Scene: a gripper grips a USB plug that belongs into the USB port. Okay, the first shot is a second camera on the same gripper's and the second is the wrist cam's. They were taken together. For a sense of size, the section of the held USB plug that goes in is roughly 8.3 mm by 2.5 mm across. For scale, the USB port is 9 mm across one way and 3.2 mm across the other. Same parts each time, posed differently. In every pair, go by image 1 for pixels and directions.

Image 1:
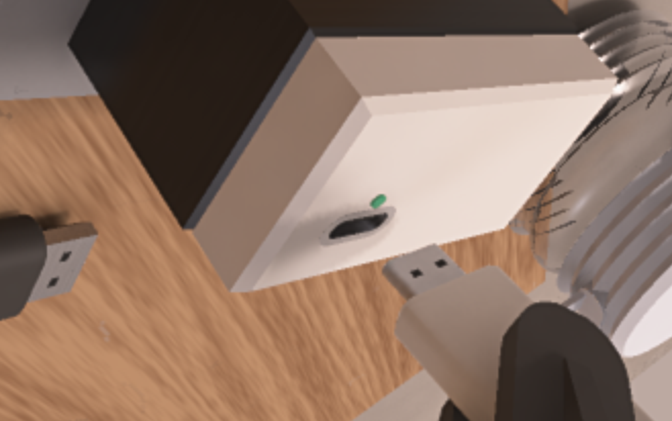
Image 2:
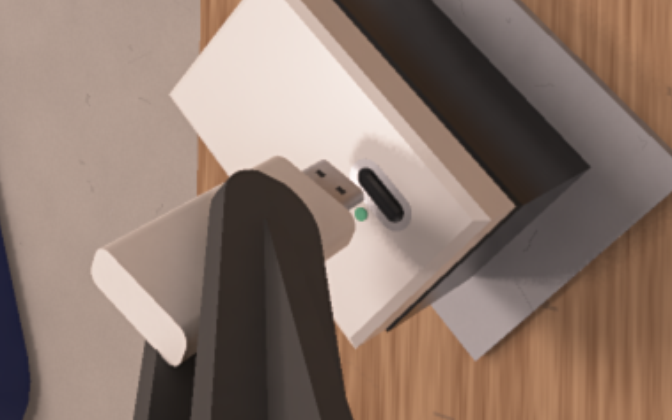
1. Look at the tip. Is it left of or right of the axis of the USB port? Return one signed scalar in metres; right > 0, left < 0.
+0.002

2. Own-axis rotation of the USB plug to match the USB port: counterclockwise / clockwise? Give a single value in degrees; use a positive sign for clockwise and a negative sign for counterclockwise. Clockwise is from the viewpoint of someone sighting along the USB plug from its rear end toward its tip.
+13

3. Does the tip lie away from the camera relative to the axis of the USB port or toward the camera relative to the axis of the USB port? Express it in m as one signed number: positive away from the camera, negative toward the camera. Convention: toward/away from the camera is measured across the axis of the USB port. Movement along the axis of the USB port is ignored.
+0.003

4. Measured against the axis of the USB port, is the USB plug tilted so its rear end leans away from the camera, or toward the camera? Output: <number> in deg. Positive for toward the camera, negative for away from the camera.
+10

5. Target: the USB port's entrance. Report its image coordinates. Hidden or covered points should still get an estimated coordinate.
(358, 225)

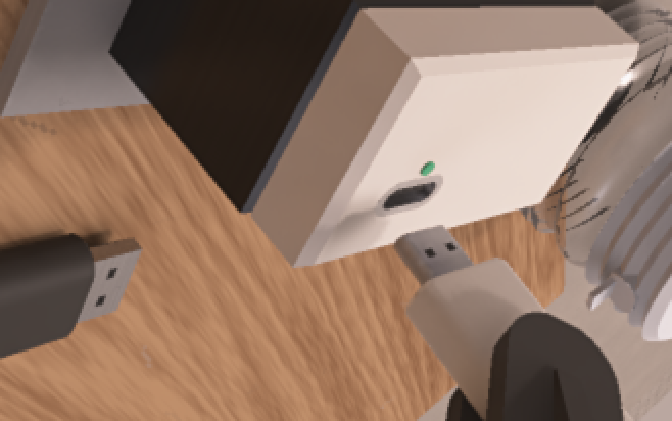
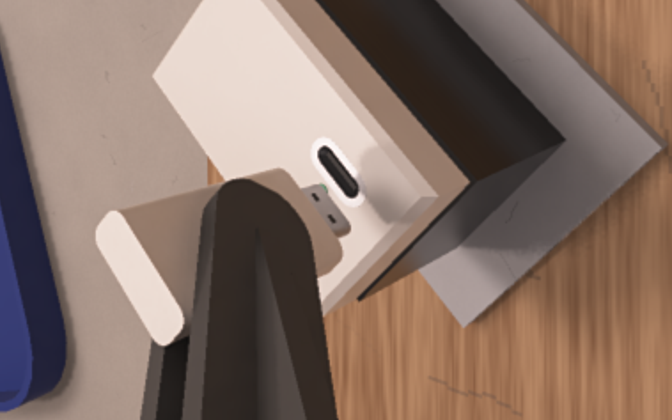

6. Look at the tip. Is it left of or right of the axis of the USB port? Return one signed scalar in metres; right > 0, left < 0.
-0.002

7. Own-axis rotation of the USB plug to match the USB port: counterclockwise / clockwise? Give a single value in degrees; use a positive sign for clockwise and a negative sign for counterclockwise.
0

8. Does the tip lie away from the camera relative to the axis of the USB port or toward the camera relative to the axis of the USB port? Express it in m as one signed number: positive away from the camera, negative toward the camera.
-0.004

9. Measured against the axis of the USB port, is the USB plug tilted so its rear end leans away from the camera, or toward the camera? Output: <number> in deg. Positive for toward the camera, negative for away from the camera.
-3

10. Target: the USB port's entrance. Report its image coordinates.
(410, 195)

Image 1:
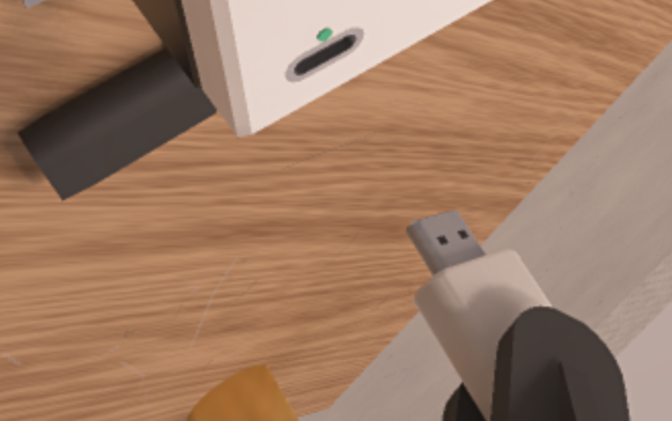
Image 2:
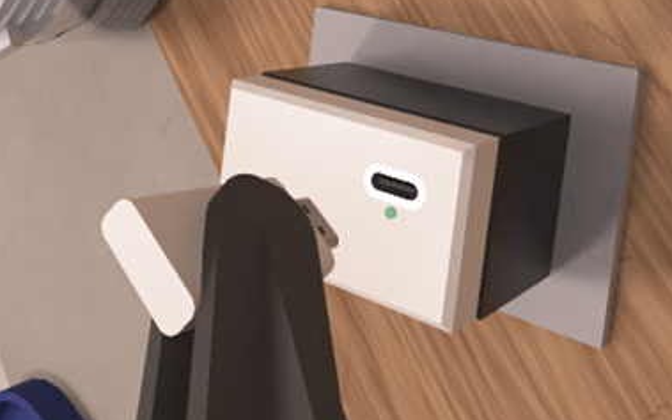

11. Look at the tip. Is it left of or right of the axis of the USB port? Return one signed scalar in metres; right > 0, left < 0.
-0.002

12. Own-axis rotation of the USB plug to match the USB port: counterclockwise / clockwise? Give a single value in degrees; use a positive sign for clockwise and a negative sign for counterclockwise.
-36

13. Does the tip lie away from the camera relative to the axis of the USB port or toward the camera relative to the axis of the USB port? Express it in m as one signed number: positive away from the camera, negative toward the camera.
-0.001

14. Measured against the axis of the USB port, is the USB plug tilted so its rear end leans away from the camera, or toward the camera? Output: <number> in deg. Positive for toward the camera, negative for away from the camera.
-4

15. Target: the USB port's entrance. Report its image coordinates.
(325, 54)

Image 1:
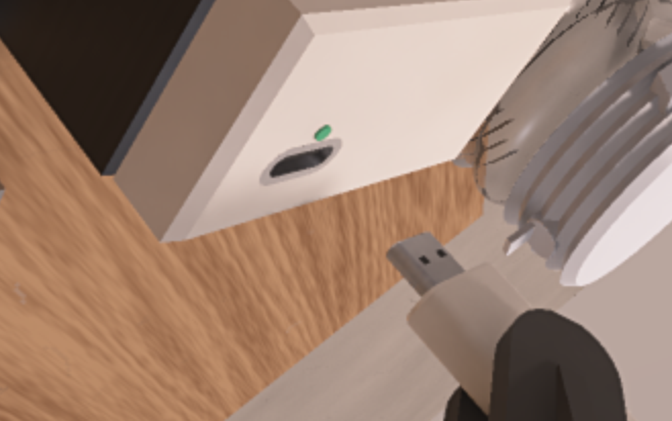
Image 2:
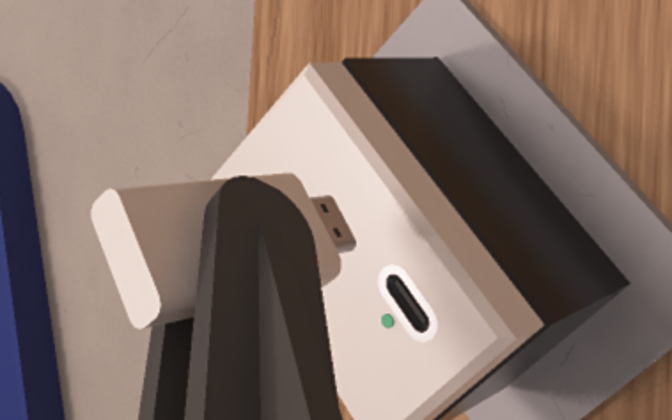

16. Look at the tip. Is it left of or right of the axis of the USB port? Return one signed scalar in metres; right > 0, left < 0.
+0.003

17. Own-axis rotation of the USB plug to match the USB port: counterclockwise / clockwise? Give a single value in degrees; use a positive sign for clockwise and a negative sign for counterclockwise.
-6

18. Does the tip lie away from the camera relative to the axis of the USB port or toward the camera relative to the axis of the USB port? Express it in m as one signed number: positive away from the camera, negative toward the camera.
+0.012

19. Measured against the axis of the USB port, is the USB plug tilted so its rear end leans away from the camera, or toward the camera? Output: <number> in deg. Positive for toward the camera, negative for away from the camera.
-2

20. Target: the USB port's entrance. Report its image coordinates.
(301, 161)
